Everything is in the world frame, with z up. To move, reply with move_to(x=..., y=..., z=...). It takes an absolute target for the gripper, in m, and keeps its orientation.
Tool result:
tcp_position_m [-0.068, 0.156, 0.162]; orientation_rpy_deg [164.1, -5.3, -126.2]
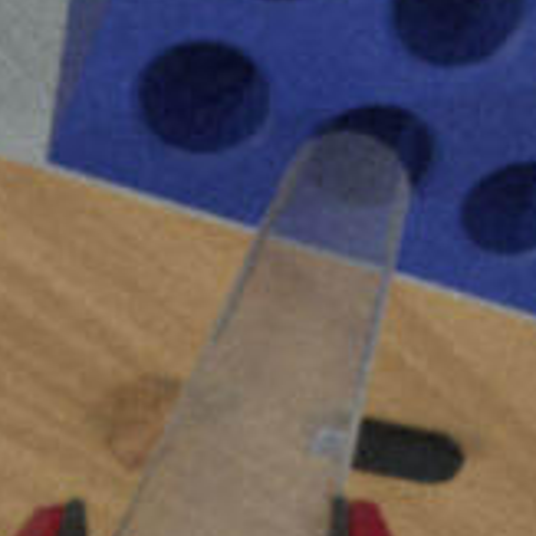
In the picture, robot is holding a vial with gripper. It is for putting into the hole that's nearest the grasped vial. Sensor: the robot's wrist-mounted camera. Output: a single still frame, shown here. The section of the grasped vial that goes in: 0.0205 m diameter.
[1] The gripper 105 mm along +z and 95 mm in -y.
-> move_to(x=-0.068, y=0.061, z=0.267)
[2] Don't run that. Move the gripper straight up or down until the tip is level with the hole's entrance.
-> move_to(x=-0.068, y=0.156, z=0.150)
